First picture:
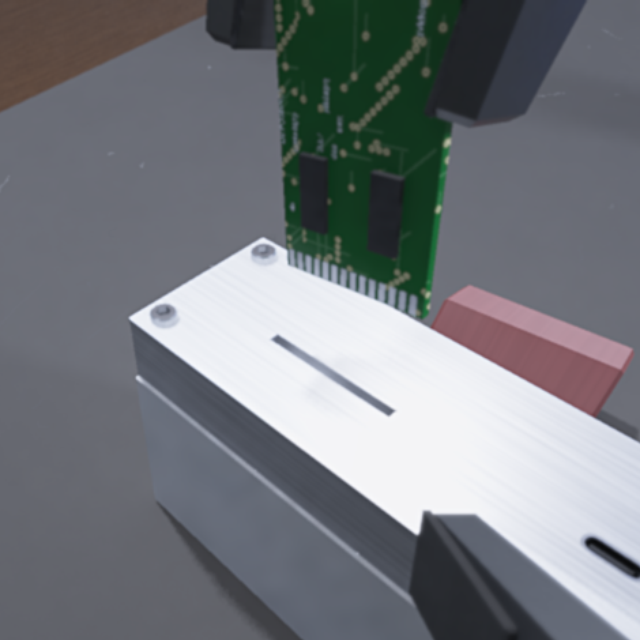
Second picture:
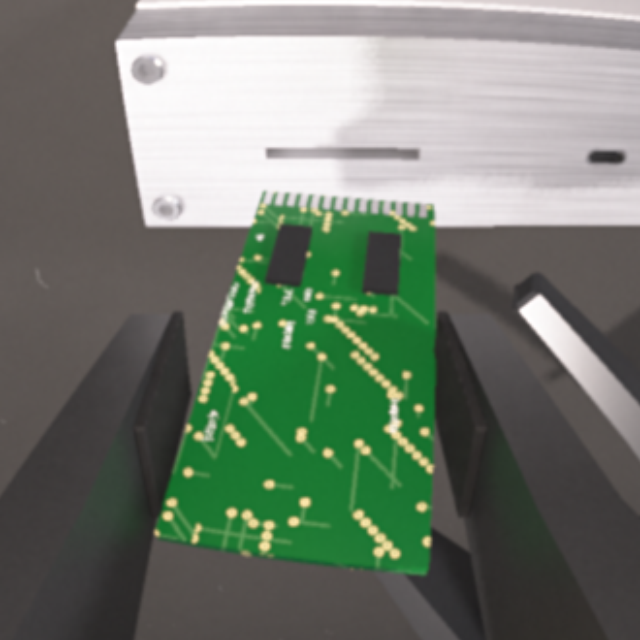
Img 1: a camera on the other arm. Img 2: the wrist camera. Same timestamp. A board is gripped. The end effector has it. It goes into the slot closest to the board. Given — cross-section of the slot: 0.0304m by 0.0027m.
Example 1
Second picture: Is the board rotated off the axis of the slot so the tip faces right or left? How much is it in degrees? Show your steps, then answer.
Tip at (348, 200)
50 mm back along its center line: (306, 454)
If it were straight, that would be at (365, 454)
The difference has a component of 59.3 px left
At about 8.62 px/mm, that's 59.3 / 8.62 = 6.9 mm
Its back end leans asin(6.9 / 50) = 8° that way, so its tip points right
=> 8 degrees right
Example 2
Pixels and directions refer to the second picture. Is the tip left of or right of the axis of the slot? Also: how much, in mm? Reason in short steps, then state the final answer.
Tip at (348, 200), slot at (342, 153)
Gap along the axis ≈ 19.3 mm
Pushed straight in, it lands at (343, 141)
Its miss has a component of 1.5 px right
Scale that way ≈ 5.14 px/mm
Offset = 1.5 / 5.14 = 0.3 mm
=> 0.3 mm right
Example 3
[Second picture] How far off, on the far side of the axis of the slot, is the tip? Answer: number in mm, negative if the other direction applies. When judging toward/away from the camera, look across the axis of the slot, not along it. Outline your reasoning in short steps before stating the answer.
The second picture: tip at (348, 200), slot at (342, 153)
The first picture: tip at (352, 289), slot at (329, 372)
Let g be the gap along the axis, d the offset away from the second picture's camera, and s the offset to the right in the second picture
s ≈ 0.3 mm
In the second picture it looks 8.0 mm out along the axis: 0.53 g + 0.85 d = 8.0
In the first picture it looks 15.2 mm out along the axis: 0.71 g - 0.62 d - 0.33 s = 15.2
Solving: g = 19.3 mm, d = -2.6 mm
=> -2.6
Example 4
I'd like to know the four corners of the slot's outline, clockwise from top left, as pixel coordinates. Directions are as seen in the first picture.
(268, 339), (277, 333), (397, 410), (389, 418)
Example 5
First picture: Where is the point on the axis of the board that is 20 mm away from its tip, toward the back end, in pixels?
(355, 180)
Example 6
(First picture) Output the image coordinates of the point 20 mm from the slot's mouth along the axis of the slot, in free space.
(342, 292)
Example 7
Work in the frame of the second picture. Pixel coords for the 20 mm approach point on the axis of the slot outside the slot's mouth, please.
(347, 215)
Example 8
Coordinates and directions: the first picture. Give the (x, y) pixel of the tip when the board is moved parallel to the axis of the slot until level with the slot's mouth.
(338, 366)
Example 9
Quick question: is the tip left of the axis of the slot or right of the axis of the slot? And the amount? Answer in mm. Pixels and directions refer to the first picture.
1.5 mm right
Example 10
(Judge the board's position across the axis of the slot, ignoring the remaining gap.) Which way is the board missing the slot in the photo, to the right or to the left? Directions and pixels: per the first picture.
It's missing it to the right.
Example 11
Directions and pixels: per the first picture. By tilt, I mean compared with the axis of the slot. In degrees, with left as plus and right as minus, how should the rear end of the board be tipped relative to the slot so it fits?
-7°
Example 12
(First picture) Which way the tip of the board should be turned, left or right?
It should be turned to the left.
